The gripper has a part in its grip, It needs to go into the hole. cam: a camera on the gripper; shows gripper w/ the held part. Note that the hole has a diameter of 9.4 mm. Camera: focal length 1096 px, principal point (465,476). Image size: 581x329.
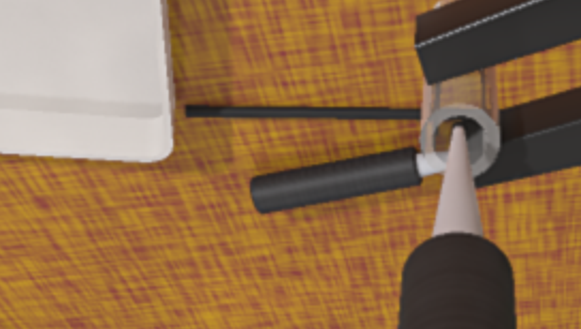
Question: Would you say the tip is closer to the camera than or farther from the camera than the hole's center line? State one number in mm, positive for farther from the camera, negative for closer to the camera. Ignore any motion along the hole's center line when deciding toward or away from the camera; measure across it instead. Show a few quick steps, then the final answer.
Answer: Tip at (458,131), hole at (460,141)
Gap along the axis ≈ 6.7 mm
Pushed straight in, it lands at (458,113)
Its miss has a component of 28.3 px closer to the camera
Scale that way ≈ 5.62 px/mm
Offset = 28.3 / 5.62 = 5.0 mm
=> -5.0
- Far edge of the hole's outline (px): (459,167)
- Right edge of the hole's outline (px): (487,142)
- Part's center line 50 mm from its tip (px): (457,312)
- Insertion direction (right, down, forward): [0.00, -0.68, 0.73]
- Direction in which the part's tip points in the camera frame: [0.00, -0.69, 0.72]
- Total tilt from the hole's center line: 1°
